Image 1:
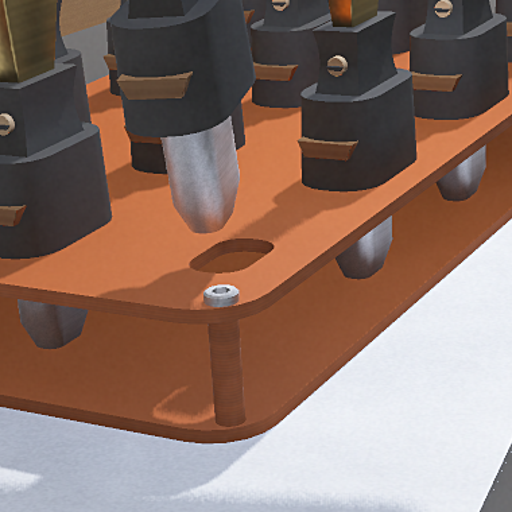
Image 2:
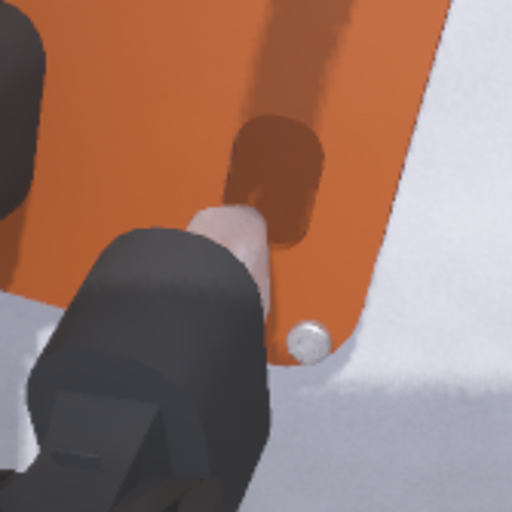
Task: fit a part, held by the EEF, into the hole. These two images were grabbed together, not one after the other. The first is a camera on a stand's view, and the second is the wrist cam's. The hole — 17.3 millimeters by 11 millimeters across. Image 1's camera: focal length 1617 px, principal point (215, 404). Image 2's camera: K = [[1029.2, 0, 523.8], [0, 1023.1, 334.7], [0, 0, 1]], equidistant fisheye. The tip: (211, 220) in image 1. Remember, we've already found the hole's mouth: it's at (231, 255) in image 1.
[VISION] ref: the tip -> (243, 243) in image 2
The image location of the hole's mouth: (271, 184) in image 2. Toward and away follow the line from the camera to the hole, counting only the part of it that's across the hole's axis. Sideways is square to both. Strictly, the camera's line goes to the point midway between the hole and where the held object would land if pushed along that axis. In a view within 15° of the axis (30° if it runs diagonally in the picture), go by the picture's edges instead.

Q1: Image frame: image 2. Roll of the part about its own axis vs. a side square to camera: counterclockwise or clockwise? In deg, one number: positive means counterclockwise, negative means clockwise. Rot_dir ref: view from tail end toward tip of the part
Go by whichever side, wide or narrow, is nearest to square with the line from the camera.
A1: 27

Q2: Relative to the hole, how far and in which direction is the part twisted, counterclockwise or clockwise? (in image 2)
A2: It's twisted 11° counterclockwise.

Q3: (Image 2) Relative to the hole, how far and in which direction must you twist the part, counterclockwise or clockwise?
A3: Twist it 11° clockwise.

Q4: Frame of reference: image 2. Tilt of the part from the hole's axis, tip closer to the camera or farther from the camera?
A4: closer

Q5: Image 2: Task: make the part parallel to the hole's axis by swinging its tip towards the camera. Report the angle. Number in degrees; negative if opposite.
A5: -8

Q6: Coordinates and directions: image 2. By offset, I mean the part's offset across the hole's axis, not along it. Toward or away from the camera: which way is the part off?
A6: Away from the camera

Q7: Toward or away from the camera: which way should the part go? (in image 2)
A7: Toward the camera

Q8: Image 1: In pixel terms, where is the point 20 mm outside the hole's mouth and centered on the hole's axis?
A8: (223, 140)

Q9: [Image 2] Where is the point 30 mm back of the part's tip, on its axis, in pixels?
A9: (153, 416)

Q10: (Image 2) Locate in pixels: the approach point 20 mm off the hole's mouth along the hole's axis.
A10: (228, 256)

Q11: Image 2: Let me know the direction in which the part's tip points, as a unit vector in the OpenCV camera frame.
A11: [0.06, -0.59, 0.80]

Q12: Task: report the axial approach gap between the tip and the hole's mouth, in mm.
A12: 7.6 mm

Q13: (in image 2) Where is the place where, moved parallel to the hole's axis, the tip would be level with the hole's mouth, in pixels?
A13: (258, 217)

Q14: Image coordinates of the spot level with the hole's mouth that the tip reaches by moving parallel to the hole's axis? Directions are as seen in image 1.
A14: (215, 263)
